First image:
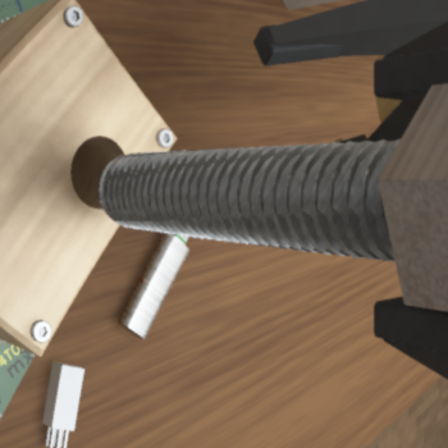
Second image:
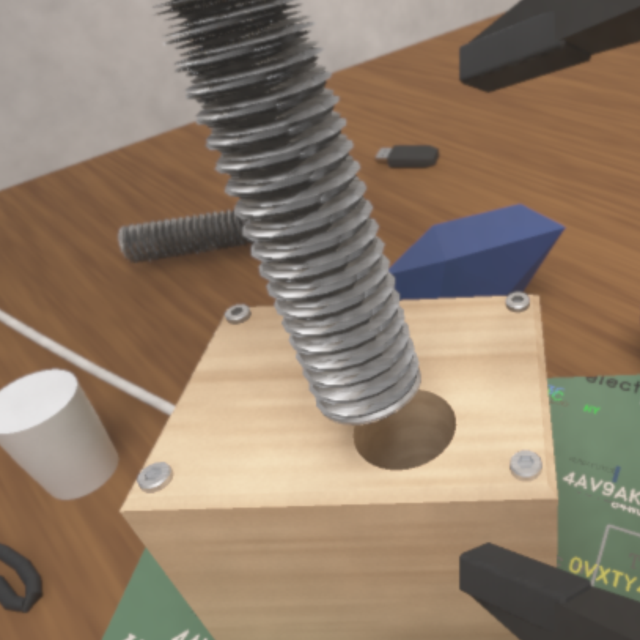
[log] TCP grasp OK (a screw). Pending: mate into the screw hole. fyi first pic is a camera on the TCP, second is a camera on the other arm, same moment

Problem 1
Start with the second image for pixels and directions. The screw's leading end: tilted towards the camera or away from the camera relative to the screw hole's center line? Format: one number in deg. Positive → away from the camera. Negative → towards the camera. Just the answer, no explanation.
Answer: -9
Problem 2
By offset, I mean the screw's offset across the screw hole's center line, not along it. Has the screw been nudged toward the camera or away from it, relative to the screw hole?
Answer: Toward it
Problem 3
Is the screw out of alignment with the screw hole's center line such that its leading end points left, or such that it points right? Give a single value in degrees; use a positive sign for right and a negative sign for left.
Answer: 5
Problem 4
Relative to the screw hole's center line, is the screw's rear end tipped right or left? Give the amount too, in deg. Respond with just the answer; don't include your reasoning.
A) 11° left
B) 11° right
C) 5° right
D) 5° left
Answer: D
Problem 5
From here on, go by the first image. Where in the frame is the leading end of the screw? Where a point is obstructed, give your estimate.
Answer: (129, 190)
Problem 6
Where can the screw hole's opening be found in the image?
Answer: (100, 172)
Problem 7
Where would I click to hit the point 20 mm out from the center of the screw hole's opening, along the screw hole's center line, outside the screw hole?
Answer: (142, 171)
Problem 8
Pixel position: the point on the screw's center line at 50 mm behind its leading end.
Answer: (239, 195)
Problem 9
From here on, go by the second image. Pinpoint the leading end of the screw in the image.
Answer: (371, 390)
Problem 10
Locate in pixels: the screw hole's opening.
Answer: (405, 427)
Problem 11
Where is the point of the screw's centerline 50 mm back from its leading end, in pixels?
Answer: (273, 121)
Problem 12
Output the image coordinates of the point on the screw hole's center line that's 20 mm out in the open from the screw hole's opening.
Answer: (389, 354)
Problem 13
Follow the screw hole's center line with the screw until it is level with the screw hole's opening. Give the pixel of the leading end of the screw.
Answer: (384, 440)
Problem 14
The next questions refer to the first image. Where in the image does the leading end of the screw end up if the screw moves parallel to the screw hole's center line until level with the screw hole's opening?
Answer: (100, 189)
